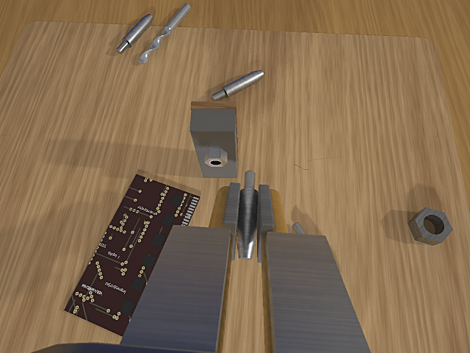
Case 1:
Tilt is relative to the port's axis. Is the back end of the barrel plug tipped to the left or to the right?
left

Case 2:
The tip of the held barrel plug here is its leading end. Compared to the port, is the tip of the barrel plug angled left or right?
Right.

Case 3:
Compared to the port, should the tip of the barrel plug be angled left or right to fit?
Left.

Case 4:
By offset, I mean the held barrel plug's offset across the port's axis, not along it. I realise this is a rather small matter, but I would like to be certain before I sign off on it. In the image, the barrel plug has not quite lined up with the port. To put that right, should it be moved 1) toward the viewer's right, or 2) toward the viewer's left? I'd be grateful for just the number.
2

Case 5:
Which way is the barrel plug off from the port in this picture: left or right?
right

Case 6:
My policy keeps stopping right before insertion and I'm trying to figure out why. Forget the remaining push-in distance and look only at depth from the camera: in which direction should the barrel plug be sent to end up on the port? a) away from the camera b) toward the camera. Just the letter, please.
a

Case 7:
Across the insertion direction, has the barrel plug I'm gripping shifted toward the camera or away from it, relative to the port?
It has shifted toward the camera.

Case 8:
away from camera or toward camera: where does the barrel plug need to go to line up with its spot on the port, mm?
away from camera, 15.1 mm
